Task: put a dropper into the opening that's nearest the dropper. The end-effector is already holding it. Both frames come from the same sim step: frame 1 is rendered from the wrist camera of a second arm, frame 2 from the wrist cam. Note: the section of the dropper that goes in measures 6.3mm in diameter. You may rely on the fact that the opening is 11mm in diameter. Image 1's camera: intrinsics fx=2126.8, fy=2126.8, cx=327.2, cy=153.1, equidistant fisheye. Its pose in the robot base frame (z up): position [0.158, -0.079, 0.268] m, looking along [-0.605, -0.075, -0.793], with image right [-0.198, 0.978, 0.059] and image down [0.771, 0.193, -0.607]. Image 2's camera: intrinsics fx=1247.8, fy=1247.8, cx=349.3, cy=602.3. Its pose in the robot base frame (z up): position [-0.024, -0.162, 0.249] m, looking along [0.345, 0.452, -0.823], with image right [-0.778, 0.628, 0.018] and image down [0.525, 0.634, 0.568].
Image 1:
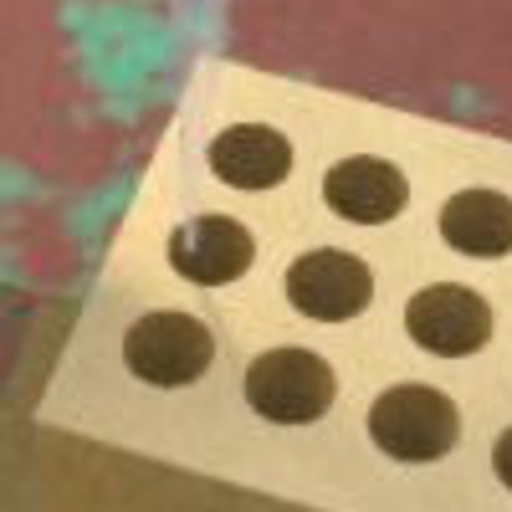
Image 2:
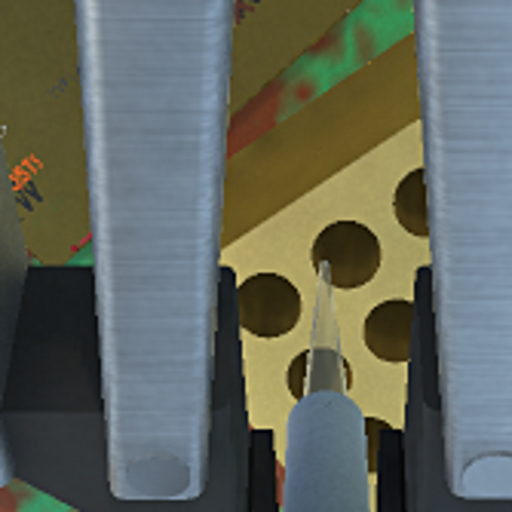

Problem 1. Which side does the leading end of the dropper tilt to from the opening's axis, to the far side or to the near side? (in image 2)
Near side

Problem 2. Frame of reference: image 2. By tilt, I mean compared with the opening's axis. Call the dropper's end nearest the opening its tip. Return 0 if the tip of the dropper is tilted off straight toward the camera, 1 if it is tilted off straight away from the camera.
0
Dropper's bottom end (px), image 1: [189, 248]
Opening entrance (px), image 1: [211, 249]
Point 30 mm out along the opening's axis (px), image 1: [215, 92]
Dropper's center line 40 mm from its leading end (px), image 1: [198, 33]
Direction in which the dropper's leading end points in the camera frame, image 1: [-0.08, 0.59, 0.80]
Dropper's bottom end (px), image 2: [324, 263]
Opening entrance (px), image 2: [346, 255]
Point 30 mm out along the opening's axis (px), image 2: [350, 330]
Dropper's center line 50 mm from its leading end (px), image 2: [325, 416]
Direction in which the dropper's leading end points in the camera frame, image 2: [-0.02, -0.59, 0.81]
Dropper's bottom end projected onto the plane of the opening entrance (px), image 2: [324, 256]
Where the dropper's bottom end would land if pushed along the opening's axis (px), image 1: [189, 264]
